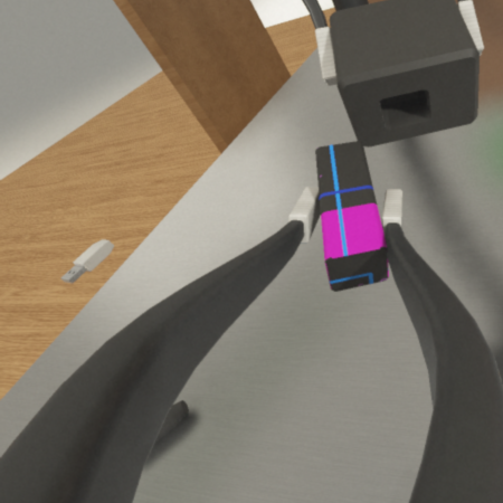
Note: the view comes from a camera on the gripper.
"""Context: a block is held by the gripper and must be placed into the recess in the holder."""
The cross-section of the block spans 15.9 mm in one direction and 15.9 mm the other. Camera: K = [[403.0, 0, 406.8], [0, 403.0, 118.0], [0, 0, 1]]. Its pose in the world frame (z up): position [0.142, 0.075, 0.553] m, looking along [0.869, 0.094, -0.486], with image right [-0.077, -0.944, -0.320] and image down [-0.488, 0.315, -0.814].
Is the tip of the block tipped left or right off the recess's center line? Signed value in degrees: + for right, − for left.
-3
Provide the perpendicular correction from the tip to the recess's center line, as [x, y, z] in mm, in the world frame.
[-2.4, -26.7, 5.9]
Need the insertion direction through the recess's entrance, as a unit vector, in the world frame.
[0.93, 0.00, 0.38]
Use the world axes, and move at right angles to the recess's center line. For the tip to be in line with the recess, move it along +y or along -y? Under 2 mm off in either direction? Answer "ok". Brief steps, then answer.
Move right ≈ 24.5 mm, along [0.09, -0.97, -0.21]
Move farther from the camera ≈ -12.4 mm, along [0.37, 0.23, -0.90]
y: 24.5 × -0.97 + -12.4 × 0.23 = -26.6 mm
=> -y
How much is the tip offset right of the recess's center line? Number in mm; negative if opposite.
-24.5
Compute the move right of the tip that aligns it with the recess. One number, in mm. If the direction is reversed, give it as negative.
24.5
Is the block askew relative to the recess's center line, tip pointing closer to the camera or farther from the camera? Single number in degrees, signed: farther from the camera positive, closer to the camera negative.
13
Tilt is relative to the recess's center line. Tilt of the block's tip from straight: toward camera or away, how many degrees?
Away, 13°
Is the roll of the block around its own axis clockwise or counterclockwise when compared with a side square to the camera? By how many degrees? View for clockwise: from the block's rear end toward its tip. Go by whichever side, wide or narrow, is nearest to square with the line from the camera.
Clockwise, 1°
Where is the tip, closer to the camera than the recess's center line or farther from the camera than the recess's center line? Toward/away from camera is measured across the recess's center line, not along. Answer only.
Farther
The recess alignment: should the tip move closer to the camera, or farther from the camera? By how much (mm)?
Closer, 12.4 mm
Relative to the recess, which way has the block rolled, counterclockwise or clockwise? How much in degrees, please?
Clockwise, 10°
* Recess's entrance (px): (406, 110)
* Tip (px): (341, 160)
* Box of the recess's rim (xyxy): [377, 88, 432, 130]
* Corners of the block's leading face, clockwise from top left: (314, 146), (362, 139), (365, 173), (320, 180)
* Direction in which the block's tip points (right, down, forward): [-0.23, -0.59, 0.77]
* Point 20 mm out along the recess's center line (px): (419, 160)
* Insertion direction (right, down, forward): [-0.19, -0.76, 0.62]
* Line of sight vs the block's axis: 43°
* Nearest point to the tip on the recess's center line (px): (410, 125)
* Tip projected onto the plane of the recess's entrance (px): (339, 145)
